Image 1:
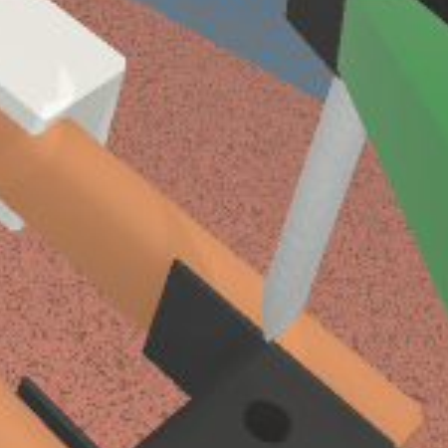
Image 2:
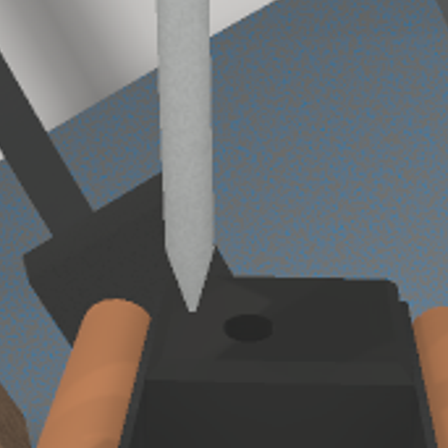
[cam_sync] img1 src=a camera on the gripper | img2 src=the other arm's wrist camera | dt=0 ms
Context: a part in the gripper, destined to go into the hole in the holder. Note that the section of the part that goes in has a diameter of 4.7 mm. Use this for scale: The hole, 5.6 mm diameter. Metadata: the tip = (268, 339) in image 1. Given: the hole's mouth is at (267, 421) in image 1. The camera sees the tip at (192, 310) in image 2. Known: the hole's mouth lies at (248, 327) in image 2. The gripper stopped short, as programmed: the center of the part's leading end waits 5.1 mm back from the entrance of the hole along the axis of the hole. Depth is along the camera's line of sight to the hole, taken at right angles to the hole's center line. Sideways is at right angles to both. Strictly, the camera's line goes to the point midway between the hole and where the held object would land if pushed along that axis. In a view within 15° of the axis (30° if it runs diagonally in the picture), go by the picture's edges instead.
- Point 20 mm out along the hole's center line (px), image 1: (306, 313)
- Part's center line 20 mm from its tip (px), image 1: (307, 226)
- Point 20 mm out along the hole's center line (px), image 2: (249, 154)
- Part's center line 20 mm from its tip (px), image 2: (185, 122)
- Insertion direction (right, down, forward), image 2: [-0.02, 0.93, 0.37]
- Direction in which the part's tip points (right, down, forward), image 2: [-0.01, 0.93, 0.37]
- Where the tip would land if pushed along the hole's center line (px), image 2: (193, 353)
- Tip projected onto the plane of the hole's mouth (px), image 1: (259, 365)
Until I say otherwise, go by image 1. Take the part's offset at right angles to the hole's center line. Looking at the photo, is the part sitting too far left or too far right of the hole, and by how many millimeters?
Too far left, 2.9 mm
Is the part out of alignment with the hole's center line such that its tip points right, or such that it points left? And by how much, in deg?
0 degrees
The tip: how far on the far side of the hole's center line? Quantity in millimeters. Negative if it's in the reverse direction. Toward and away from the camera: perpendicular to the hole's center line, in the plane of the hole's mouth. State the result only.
6.9
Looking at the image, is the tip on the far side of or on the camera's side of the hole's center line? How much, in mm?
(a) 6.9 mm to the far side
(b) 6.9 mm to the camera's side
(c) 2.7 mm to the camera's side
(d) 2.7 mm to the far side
a
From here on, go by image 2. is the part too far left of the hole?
yes
